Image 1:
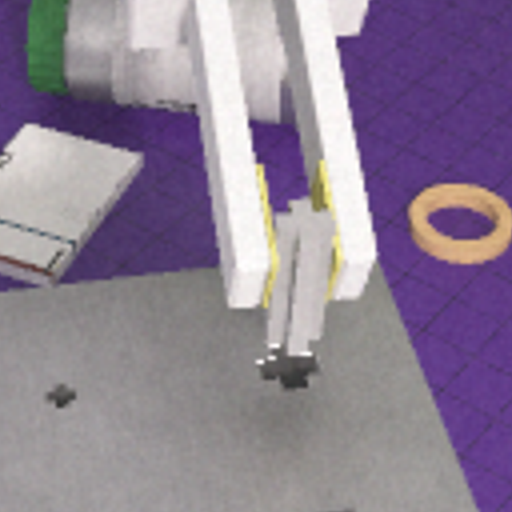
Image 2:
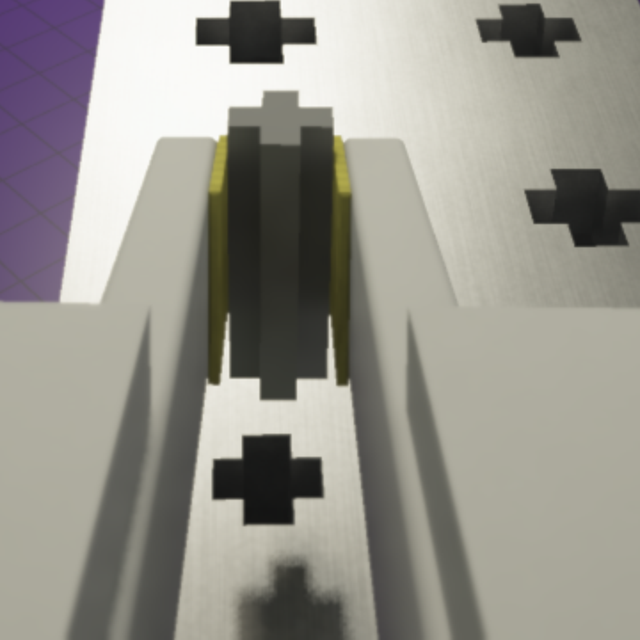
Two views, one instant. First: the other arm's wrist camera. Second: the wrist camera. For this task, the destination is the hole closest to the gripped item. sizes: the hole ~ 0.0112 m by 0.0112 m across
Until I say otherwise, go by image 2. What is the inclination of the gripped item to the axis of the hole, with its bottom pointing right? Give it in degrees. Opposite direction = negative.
0
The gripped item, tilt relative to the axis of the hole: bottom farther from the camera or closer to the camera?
Closer
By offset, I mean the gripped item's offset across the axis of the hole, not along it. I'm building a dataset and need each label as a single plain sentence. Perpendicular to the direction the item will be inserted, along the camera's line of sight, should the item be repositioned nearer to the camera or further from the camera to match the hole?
It should be repositioned nearer to the camera.
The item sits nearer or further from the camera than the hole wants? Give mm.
Further, 3.5 mm.
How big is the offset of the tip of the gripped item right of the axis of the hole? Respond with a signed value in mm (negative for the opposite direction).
0.9
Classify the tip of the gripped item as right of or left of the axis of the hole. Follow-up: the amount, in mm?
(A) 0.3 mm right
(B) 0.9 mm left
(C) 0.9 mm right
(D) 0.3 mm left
C
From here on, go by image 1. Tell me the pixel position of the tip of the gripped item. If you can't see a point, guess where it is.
(291, 334)
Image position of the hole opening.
(289, 366)
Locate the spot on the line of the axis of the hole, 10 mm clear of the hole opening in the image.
(292, 328)
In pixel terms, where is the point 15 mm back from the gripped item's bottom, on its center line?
(298, 278)
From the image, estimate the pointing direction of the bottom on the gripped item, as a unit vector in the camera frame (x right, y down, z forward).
[-0.05, 0.66, 0.75]
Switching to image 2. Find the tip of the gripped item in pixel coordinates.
(278, 367)
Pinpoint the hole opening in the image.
(267, 478)
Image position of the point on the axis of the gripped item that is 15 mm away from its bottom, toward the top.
(279, 244)
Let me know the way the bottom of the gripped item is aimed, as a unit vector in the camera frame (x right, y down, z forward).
[0.00, 0.91, 0.41]
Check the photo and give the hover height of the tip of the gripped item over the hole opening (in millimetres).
12.2
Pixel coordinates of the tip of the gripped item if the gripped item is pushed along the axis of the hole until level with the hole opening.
(277, 450)
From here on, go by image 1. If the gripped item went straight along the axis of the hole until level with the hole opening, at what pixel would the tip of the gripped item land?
(288, 380)
